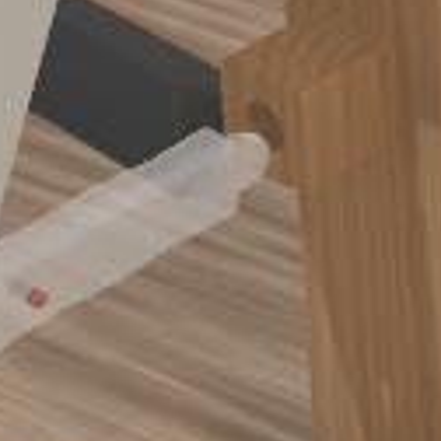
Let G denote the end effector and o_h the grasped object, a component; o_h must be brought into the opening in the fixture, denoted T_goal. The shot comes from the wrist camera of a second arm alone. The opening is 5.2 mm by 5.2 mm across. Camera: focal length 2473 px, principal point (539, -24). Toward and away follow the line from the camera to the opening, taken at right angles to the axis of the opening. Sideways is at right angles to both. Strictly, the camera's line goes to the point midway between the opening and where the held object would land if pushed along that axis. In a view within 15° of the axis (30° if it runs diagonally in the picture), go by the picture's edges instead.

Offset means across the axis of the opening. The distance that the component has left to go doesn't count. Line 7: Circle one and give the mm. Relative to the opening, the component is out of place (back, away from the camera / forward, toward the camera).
Forward, toward the camera, 4.5 mm

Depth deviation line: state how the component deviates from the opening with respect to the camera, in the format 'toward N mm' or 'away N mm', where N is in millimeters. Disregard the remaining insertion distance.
toward 4.5 mm

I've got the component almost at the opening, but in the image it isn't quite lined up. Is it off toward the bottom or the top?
bottom

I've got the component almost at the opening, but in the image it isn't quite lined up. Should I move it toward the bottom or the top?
top

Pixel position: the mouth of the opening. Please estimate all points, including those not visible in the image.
(263, 127)

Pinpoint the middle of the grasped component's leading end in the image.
(260, 148)

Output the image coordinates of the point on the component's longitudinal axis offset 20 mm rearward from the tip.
(99, 237)

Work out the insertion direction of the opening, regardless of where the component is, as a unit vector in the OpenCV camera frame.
[0.64, -0.37, 0.67]

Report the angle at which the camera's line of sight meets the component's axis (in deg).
53°

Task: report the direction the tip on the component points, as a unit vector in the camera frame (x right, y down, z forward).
[0.63, -0.34, 0.70]

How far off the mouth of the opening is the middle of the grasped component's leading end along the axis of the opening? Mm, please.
4.7 mm

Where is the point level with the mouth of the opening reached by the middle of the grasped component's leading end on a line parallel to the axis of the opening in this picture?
(295, 127)

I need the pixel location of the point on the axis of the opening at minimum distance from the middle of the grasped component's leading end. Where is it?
(228, 147)
